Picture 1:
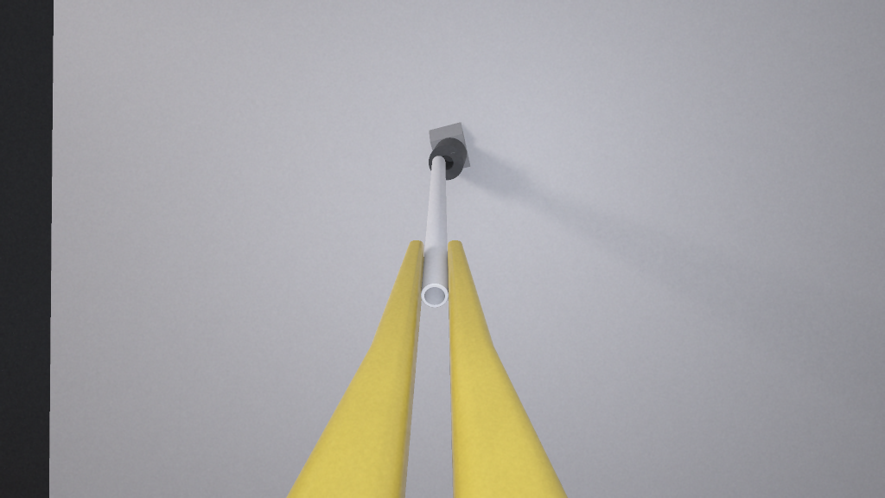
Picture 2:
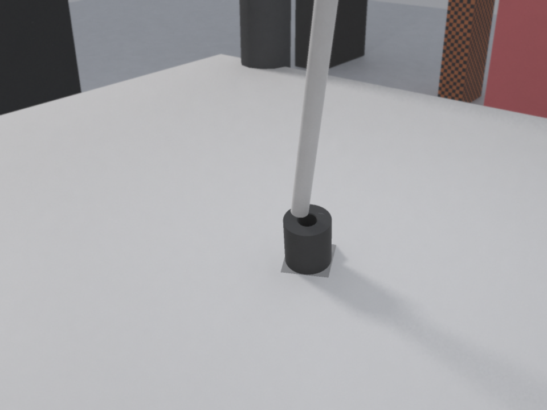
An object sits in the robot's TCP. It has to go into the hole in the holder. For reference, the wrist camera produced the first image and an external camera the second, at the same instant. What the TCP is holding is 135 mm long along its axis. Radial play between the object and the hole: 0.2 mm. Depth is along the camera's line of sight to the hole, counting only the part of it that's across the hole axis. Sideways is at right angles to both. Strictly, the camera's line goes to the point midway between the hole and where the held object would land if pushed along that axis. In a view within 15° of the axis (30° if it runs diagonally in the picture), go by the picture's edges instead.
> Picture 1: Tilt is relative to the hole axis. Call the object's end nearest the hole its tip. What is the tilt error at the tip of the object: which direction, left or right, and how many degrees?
Left, 6.7°
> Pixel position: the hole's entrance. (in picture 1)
(446, 162)
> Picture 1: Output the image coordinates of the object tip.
(438, 162)
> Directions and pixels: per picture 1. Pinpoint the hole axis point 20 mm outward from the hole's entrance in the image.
(441, 172)
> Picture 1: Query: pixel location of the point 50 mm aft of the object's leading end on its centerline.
(437, 191)
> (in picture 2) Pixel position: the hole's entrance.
(307, 219)
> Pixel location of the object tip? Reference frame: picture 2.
(299, 211)
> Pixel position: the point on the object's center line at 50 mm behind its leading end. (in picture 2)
(313, 101)
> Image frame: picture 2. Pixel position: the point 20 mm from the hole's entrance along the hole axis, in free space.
(306, 177)
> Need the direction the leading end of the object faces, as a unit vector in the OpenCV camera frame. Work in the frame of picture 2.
[-0.06, 0.73, 0.68]
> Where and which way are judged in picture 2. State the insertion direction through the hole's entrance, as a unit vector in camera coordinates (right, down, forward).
[0.05, 0.78, 0.63]
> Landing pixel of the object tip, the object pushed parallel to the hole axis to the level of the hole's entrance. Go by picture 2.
(299, 216)
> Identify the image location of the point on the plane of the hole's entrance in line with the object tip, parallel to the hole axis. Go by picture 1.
(439, 161)
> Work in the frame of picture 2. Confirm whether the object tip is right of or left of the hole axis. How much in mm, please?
Left, 2.9 mm
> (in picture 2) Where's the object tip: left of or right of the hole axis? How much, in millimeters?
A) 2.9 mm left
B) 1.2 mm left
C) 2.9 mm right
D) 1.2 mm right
A
